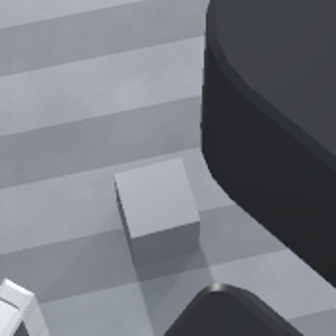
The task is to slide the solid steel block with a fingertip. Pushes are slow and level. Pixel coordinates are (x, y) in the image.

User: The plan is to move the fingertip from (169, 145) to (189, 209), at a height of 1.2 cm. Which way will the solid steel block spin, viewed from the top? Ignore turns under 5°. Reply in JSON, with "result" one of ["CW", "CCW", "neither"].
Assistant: {"result": "CW"}
